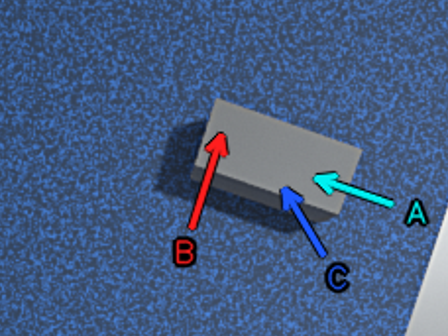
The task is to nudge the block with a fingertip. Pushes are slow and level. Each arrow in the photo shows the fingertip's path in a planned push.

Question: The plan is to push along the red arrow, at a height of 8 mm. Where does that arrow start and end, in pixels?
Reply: From (192, 227) to (221, 136)

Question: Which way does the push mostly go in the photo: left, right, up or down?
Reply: up

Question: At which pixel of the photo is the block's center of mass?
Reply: (271, 164)

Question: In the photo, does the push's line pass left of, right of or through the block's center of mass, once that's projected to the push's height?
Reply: Left of it

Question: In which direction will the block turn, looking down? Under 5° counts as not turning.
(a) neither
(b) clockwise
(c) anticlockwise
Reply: b
